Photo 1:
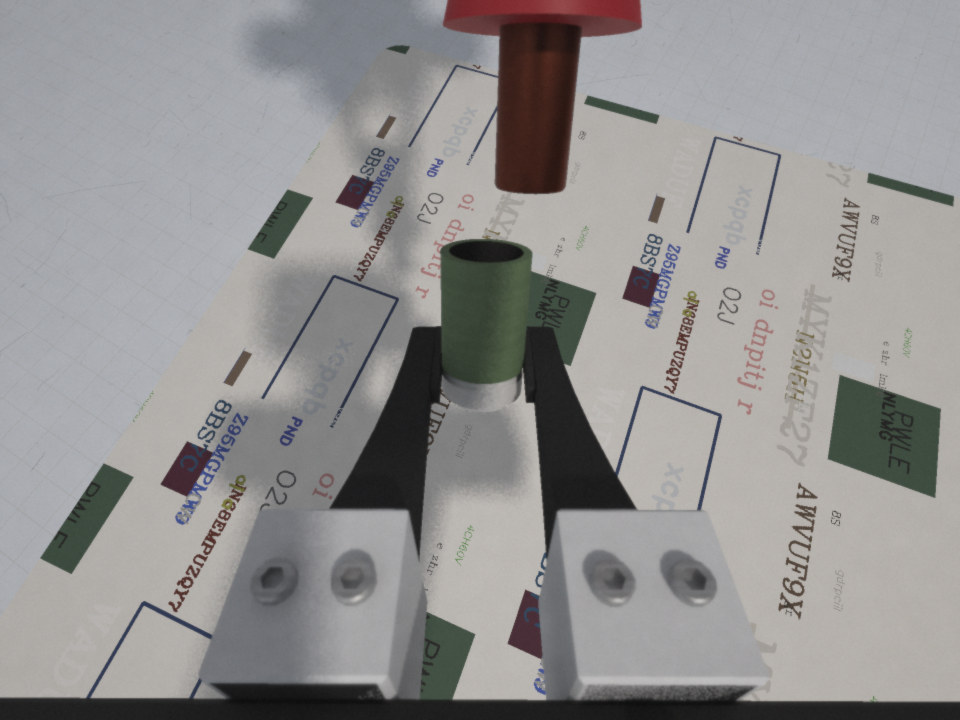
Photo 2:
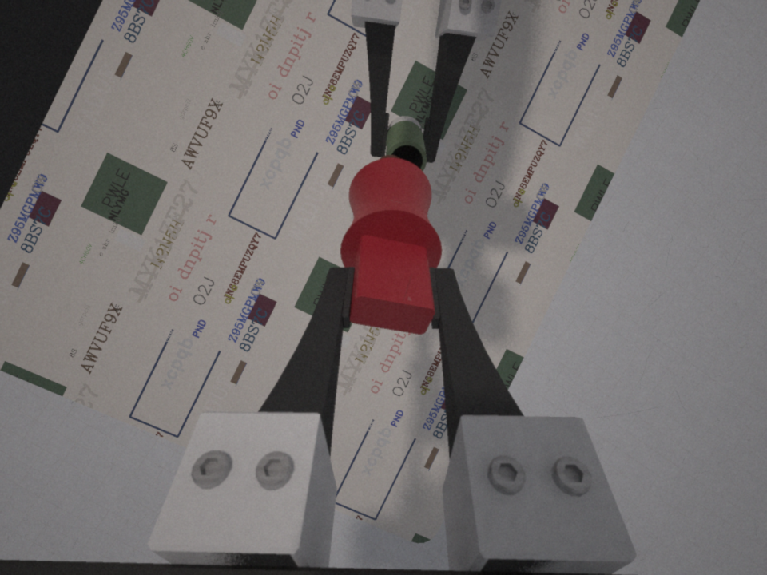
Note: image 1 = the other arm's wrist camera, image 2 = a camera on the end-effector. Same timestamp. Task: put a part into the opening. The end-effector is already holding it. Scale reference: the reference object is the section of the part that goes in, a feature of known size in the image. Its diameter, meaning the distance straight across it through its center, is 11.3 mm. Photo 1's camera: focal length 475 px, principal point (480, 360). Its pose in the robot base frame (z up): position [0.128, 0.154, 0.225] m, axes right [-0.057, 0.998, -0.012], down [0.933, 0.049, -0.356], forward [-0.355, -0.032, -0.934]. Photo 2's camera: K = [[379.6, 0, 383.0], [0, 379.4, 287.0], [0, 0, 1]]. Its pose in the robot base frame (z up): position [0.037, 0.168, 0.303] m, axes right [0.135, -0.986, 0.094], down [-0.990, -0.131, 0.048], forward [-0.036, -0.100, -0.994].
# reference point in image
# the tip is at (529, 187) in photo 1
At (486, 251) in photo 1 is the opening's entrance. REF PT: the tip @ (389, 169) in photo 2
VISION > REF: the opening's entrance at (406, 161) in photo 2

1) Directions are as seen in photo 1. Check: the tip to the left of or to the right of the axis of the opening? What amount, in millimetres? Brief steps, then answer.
Tip at (529, 187), opening at (486, 251)
Gap along the axis ≈ 10.7 mm
Pushed straight in, it lands at (524, 253)
Its miss has a component of 38.6 px to the right
Scale that way ≈ 5.84 px/mm
Offset = 38.6 / 5.84 = 6.6 mm
Answer: 6.6 mm right
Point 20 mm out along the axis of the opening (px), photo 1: (490, 121)
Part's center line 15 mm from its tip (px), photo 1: (537, 78)
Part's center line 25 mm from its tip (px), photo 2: (390, 204)
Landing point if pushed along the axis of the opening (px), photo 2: (389, 157)
